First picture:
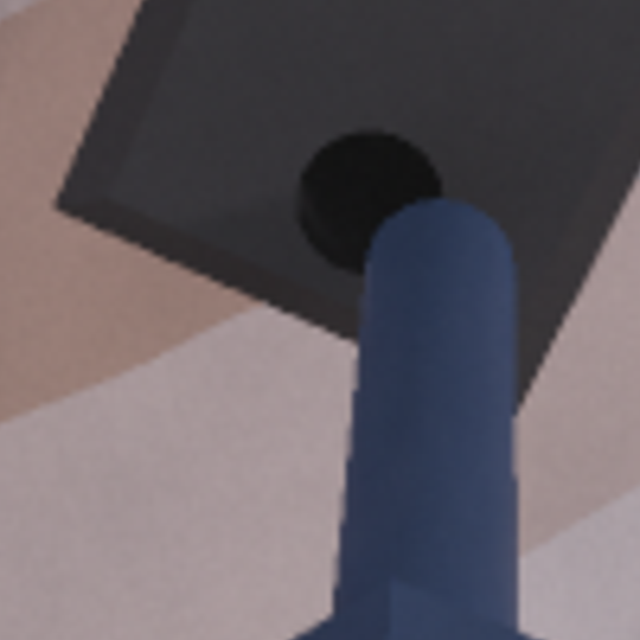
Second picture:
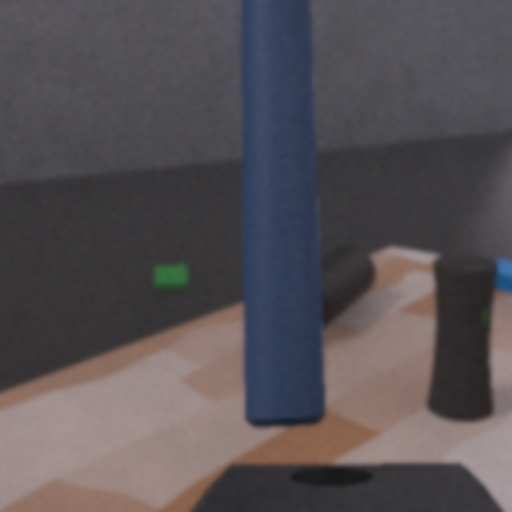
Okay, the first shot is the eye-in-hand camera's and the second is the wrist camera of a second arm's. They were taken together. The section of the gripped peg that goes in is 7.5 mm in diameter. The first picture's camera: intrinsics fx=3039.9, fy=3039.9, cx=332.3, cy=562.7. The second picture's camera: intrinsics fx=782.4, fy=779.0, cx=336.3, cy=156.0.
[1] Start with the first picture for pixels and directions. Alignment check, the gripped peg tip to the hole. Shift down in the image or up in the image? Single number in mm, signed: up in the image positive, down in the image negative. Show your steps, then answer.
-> Tip at (440, 263), hole at (369, 203)
Gap along the axis ≈ 4.4 mm
Pushed straight in, it lands at (440, 240)
Its miss has a component of 36.3 px down in the image
Scale that way ≈ 18.75 px/mm
Offset = 36.3 / 18.75 = 1.9 mm
Answer: 1.9
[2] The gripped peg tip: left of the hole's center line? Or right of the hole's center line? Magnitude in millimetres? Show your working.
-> Tip at (440, 263), hole at (369, 203)
Gap along the axis ≈ 4.4 mm
Pushed straight in, it lands at (440, 240)
Its miss has a component of 70.8 px right
Scale that way ≈ 19.27 px/mm
Offset = 70.8 / 19.27 = 3.7 mm
Answer: 3.7 mm right
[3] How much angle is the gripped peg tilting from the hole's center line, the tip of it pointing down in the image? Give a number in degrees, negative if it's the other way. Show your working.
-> Tip at (440, 263)
30 mm back along its center line: (428, 533)
If it were straight, that would be at (439, 456)
The difference has a component of 78.8 px down in the image
At about 22.57 px/mm, that's 78.8 / 22.57 = 3.5 mm
Its rear end leans asin(3.5 / 30) = 7° that way, so its tip points up in the image
Answer: -7
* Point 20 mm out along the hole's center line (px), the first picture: (359, 313)
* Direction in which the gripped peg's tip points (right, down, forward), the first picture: [0.05, -0.47, 0.88]
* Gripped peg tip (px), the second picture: (285, 425)
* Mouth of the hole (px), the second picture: (331, 476)
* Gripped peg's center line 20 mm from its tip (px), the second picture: (280, 212)
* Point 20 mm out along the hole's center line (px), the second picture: (330, 253)
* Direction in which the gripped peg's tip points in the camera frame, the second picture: [0.04, 0.96, -0.29]
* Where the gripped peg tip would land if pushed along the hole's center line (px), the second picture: (285, 476)
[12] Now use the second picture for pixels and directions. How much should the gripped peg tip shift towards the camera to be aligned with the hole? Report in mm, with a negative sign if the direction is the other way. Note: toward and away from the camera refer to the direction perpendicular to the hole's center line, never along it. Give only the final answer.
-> 0.4
